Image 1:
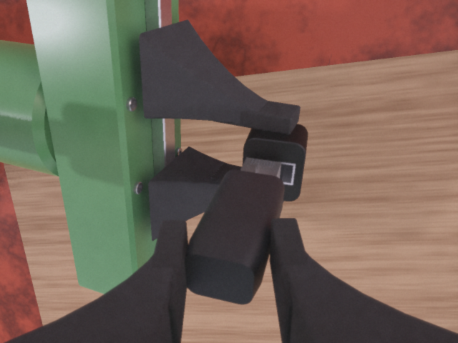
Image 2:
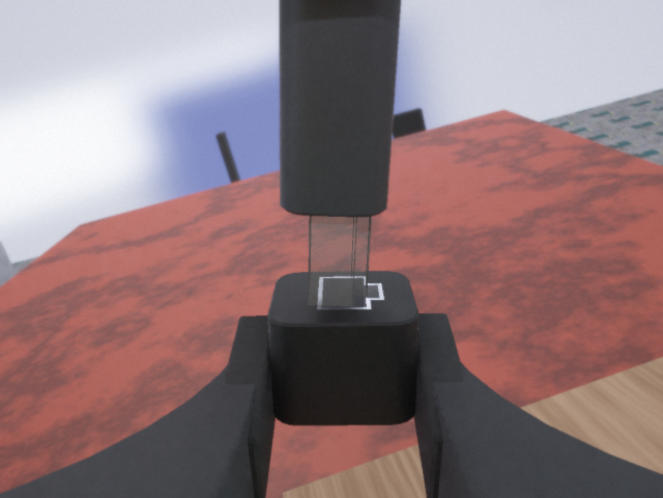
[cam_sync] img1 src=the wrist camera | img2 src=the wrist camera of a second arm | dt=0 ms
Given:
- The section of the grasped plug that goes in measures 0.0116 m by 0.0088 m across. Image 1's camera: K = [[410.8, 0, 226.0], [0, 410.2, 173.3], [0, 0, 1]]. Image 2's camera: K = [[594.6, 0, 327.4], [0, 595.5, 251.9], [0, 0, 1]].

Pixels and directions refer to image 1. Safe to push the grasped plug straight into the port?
Not yet. Swing the grasped plug's rear end 3° to the right and 3° toward the viewer, pivoting on its tip. Move the grasped plug 4.1 mm to the right and 1.5 mm away from the viewer. Then push it straight in.
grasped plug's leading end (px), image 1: (263, 168)
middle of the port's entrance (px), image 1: (274, 172)
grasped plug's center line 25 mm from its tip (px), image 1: (246, 210)
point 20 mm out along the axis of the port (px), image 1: (267, 202)
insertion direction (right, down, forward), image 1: [0.21, -0.46, 0.86]
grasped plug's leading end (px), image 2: (330, 289)
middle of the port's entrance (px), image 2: (343, 292)
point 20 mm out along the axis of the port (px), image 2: (341, 169)
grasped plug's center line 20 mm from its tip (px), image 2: (334, 162)
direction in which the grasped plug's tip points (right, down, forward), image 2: [-0.03, 0.92, 0.39]
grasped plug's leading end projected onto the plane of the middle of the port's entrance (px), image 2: (330, 302)
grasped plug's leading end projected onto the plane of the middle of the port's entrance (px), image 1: (264, 165)
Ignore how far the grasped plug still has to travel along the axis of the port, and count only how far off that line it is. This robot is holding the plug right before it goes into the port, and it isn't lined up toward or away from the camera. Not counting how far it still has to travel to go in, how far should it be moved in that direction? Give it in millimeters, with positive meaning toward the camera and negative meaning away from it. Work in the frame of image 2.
-3.8 mm
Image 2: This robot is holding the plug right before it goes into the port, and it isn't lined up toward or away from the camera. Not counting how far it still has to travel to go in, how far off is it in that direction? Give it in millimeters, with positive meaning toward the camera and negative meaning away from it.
+3.8 mm
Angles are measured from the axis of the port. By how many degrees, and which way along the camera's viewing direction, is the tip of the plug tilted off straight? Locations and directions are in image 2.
3° away from the camera
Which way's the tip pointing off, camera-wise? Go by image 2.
Away from the camera.
